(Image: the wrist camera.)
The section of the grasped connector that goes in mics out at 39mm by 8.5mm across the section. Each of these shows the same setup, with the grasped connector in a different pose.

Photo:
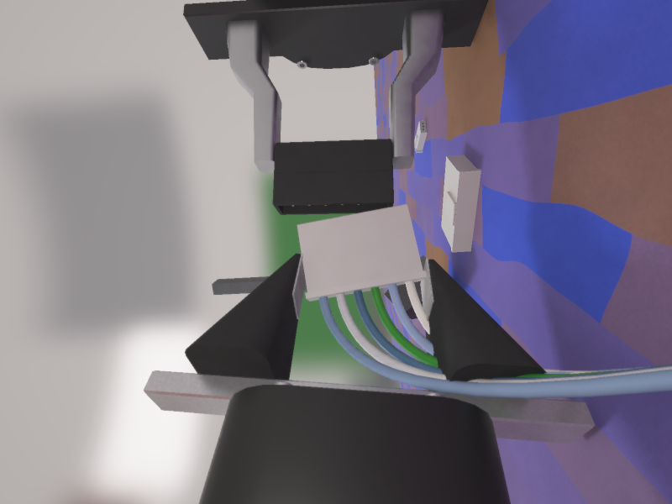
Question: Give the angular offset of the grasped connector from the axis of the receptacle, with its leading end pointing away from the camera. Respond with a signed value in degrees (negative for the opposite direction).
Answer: +1
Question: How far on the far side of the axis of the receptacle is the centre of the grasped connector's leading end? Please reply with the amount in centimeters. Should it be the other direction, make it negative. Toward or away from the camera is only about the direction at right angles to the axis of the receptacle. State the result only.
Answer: -0.04
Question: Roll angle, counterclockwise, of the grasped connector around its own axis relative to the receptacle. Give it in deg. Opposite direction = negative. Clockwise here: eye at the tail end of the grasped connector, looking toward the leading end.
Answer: 0

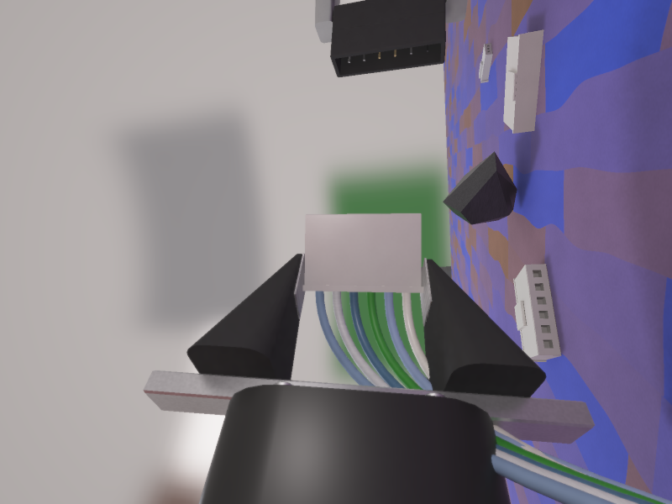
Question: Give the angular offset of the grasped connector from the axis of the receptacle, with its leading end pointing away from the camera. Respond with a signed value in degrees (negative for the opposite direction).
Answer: -11
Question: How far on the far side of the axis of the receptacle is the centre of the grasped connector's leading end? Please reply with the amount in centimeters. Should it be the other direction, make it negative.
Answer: +0.13
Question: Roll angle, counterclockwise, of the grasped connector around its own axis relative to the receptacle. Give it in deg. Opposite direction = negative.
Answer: -8

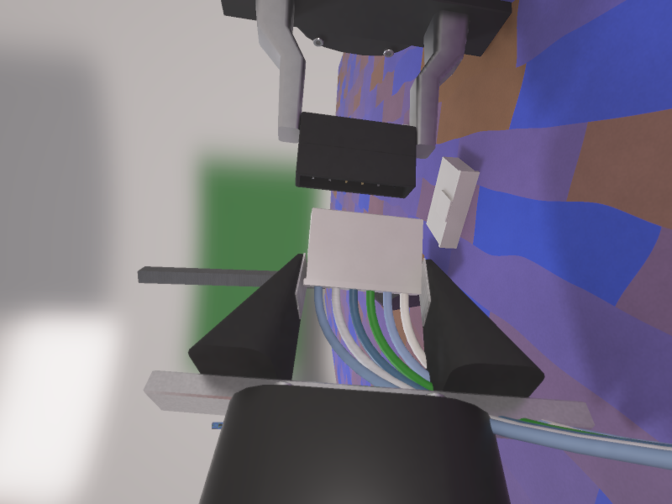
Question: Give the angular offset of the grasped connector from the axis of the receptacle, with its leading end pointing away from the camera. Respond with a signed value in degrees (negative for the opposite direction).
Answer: -3
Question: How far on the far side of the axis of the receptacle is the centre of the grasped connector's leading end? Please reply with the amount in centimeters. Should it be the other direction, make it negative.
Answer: +0.06
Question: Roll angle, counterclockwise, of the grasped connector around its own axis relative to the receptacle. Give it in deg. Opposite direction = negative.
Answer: 0

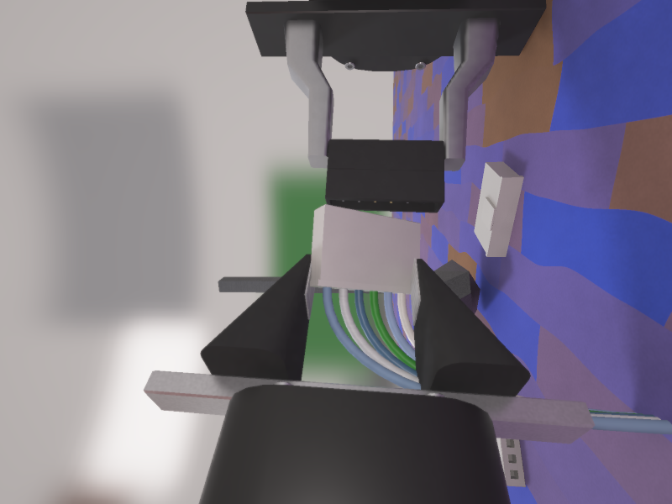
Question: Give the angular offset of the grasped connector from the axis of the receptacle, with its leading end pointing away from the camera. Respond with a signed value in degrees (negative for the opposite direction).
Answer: -4
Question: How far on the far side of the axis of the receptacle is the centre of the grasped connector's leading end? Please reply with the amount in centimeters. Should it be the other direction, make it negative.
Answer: -0.54
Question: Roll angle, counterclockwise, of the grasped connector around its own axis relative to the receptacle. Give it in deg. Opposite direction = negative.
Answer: -31

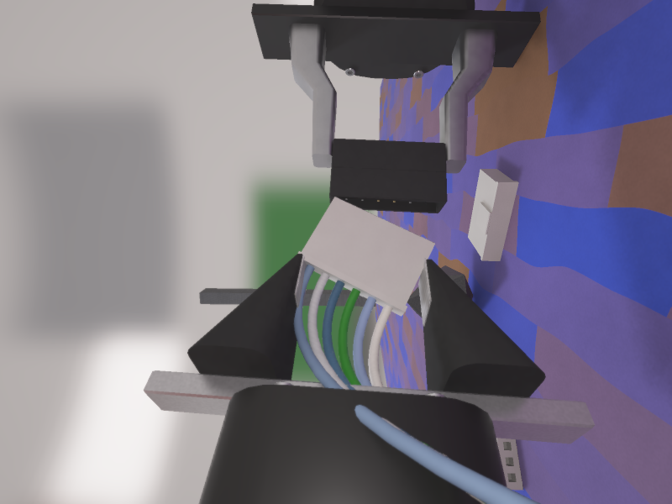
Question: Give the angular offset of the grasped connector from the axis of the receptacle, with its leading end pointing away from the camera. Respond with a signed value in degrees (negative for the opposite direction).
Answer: +6
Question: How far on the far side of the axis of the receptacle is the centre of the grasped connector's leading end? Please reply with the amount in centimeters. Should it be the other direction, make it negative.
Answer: -0.29
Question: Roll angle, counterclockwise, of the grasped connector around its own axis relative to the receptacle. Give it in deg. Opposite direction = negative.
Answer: +3

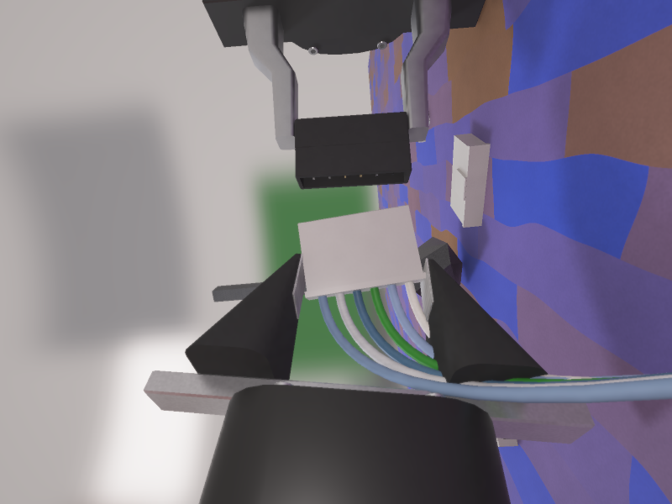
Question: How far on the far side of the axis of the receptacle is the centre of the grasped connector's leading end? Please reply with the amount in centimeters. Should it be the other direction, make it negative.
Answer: -0.31
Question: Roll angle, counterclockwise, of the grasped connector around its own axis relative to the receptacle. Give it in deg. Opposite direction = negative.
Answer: 0

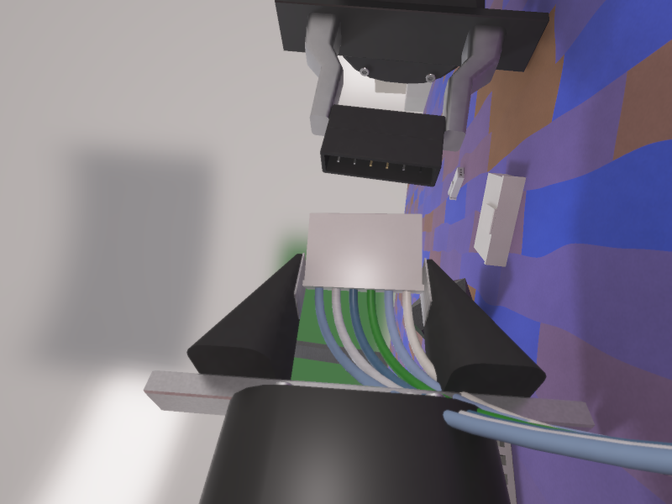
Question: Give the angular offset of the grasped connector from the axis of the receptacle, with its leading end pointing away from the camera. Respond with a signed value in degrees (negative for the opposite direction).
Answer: -13
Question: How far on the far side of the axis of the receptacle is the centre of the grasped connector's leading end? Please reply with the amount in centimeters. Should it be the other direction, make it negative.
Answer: +0.66
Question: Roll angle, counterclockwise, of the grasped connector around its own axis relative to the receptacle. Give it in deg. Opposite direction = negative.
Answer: +4
